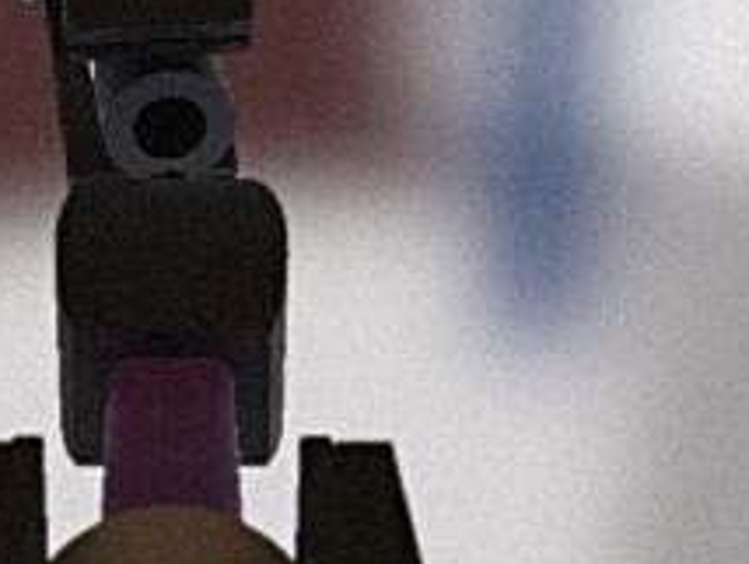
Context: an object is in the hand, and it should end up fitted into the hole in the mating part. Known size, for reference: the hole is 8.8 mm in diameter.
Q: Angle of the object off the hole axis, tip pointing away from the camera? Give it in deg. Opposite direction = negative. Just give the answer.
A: 17
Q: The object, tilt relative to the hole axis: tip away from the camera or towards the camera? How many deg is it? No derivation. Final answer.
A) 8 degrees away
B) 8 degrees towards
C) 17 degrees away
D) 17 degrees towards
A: C
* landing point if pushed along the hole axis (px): [156, 138]
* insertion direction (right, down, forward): [-0.13, -0.64, 0.76]
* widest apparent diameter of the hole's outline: 75 px
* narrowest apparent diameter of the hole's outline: 61 px
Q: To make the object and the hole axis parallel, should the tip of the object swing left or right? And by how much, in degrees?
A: left, 5 degrees
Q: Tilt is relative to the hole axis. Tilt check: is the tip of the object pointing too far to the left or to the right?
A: right
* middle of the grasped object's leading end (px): [171, 201]
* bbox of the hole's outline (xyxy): [132, 96, 207, 159]
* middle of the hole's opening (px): [169, 128]
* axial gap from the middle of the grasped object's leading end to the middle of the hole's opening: 12 mm
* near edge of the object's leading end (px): [164, 169]
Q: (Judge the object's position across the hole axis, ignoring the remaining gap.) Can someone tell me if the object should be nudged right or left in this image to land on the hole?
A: It should be nudged right.
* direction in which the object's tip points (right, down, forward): [0.01, -0.42, 0.91]
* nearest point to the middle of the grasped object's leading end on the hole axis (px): [185, 190]
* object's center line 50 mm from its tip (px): [171, 435]
